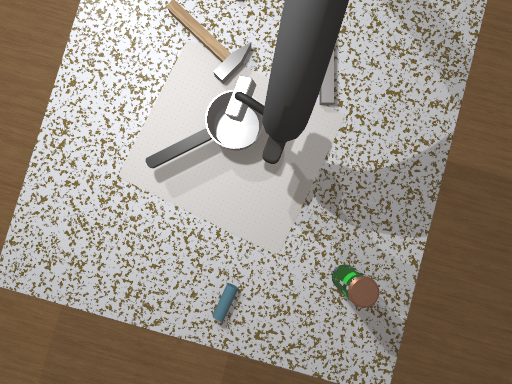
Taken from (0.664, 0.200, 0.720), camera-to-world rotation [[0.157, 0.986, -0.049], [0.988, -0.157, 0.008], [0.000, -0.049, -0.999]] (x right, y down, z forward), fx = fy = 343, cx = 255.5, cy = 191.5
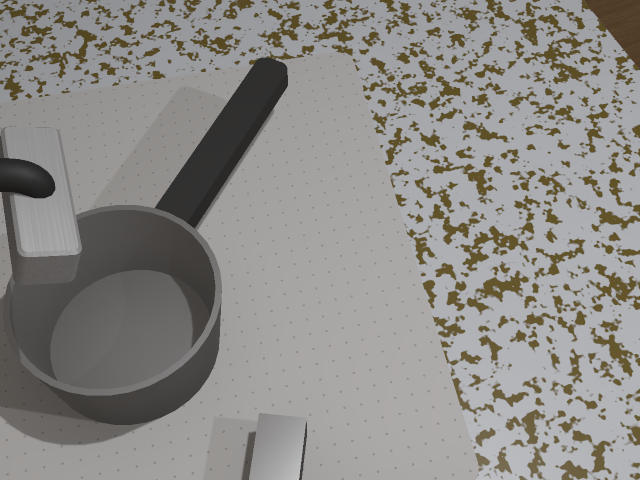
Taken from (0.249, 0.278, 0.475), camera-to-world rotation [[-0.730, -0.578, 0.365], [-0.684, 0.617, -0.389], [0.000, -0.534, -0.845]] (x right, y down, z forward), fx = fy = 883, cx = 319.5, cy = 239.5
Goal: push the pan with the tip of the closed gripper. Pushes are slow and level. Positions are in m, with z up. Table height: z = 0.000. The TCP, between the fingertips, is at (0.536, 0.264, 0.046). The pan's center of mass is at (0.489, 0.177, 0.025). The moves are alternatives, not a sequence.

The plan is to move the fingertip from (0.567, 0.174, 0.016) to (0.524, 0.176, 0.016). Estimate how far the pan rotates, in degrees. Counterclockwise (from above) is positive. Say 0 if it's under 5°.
0

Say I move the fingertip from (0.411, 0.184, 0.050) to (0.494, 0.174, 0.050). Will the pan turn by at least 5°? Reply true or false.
false

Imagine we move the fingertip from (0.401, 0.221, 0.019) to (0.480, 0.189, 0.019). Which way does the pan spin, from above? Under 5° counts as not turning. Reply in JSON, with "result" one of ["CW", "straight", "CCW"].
{"result": "CW"}

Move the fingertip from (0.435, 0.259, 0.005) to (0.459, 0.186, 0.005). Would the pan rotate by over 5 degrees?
Yes
